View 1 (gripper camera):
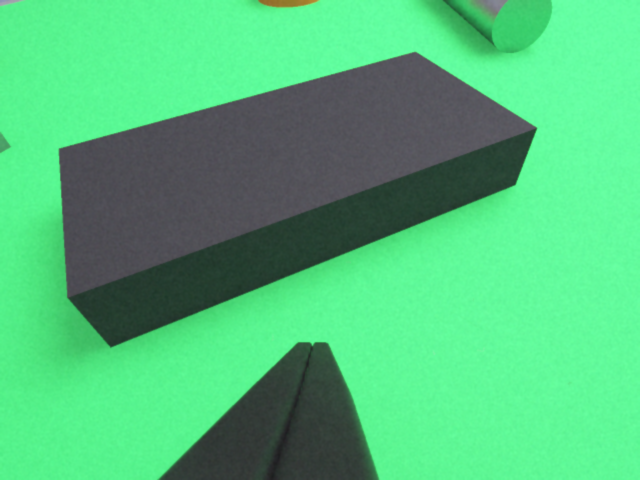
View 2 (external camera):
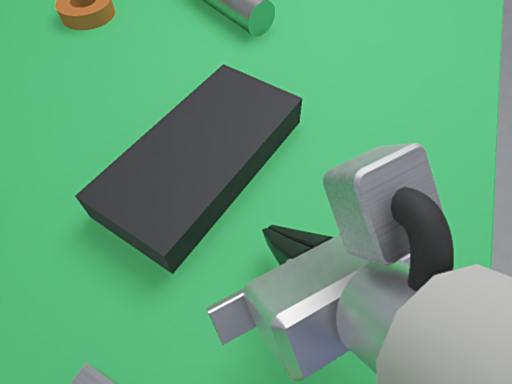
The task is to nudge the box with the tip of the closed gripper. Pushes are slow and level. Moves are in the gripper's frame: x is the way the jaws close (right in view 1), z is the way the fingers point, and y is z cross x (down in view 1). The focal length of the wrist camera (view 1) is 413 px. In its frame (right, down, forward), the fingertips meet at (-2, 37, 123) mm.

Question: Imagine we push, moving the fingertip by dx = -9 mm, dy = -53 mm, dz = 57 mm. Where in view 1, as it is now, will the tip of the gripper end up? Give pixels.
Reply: (300, 191)

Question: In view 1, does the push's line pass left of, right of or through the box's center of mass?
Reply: Through it

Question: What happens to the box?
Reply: It slides along with almost no turn.
